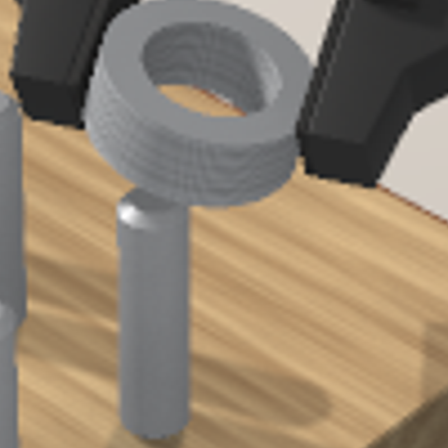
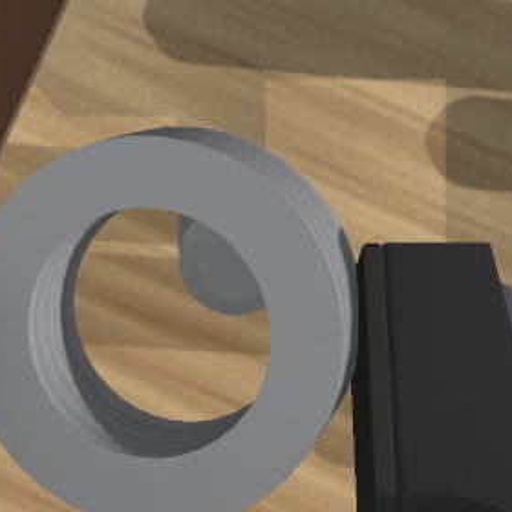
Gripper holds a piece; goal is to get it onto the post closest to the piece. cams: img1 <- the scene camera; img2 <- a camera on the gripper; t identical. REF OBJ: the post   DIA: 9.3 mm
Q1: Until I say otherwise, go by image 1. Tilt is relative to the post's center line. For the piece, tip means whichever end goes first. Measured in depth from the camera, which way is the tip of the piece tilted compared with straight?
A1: Away from the camera
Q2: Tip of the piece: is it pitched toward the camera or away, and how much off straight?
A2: Away, 5.6°
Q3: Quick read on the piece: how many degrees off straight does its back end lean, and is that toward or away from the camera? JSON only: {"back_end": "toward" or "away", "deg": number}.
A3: {"back_end": "toward", "deg": 5.6}
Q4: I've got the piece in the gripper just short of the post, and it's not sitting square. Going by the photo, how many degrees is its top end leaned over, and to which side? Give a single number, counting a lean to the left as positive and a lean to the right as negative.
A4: -13.2°
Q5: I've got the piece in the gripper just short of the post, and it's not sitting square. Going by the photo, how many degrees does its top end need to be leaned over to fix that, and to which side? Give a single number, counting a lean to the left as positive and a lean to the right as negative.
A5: 13.2°
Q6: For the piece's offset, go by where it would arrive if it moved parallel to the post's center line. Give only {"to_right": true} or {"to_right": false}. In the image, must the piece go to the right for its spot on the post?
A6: {"to_right": false}
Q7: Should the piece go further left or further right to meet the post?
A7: left
